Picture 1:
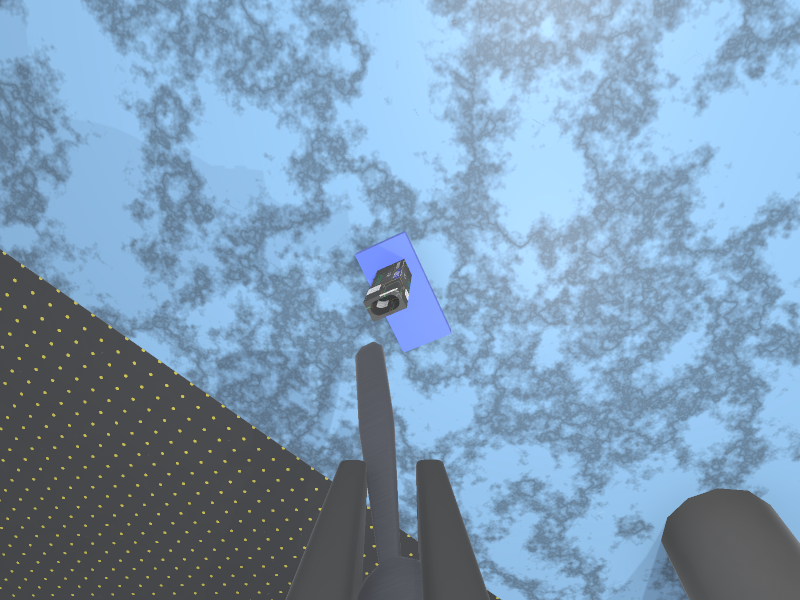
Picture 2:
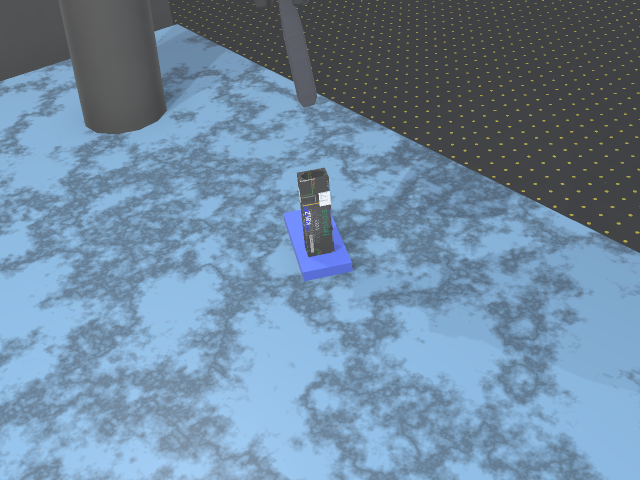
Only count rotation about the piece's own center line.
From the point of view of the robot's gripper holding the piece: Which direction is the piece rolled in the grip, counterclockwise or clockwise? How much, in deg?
counterclockwise, 26°

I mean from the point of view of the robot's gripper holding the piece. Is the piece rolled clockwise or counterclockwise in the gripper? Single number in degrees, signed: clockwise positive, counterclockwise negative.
-26
